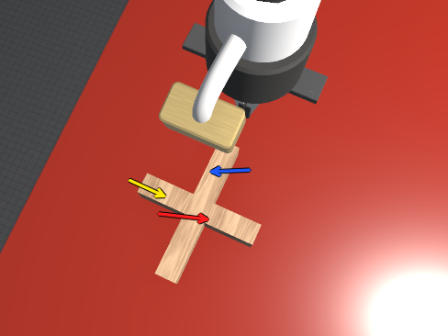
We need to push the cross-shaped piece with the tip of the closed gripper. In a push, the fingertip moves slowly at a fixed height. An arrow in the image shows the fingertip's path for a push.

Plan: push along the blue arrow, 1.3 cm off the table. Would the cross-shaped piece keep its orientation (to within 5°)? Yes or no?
No
